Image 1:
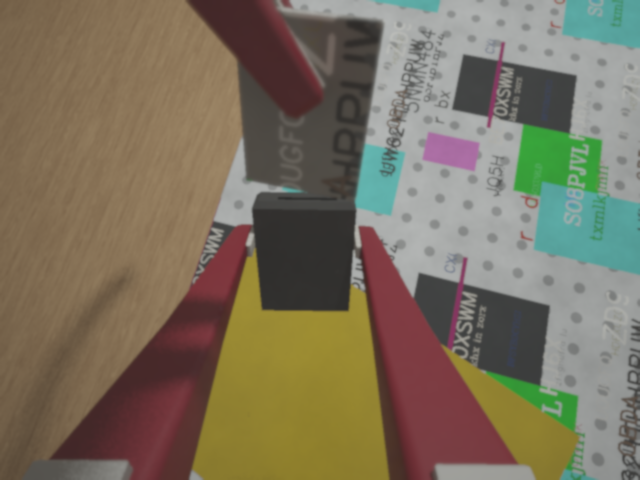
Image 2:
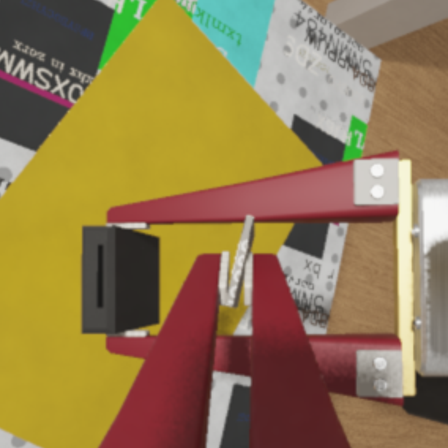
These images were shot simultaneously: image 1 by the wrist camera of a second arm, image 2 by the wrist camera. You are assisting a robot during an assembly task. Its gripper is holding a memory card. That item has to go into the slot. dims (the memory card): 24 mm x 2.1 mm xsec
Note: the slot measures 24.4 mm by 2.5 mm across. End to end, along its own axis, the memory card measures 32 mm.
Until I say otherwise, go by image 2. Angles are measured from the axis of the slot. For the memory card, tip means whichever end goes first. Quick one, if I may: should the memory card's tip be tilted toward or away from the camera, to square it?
Toward
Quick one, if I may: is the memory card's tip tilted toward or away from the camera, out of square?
Away
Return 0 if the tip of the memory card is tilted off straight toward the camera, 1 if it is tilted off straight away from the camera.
1
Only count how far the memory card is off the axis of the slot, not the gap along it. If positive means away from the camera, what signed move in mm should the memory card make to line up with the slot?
+61 mm
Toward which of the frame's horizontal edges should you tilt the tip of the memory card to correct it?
Toward the top edge
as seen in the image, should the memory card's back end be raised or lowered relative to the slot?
it should be lowered.
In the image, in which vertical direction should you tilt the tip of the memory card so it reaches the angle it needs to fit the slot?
Up
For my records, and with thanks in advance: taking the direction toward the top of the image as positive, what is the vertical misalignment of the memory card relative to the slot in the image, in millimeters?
+5 mm
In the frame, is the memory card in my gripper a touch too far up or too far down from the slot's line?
up
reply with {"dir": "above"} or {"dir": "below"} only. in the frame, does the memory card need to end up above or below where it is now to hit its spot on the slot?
{"dir": "below"}
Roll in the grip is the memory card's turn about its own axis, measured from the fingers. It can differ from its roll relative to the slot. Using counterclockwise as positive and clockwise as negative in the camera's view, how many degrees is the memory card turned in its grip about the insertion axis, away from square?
-13°
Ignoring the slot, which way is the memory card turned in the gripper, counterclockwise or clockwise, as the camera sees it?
It's turned clockwise in the gripper.
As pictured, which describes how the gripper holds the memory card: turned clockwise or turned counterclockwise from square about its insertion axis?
It's held turned clockwise from square.
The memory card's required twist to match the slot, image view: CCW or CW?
CCW
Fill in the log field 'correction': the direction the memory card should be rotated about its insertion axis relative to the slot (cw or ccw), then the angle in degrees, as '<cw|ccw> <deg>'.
ccw 13
